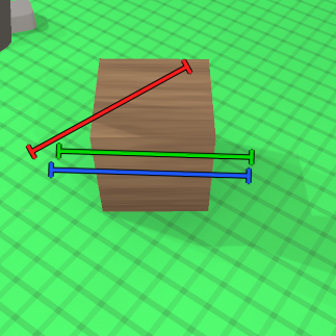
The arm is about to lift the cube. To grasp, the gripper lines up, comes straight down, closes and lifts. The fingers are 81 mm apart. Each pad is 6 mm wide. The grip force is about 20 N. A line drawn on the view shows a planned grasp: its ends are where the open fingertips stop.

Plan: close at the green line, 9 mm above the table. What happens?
It's held firmly, and lifts cleanly.
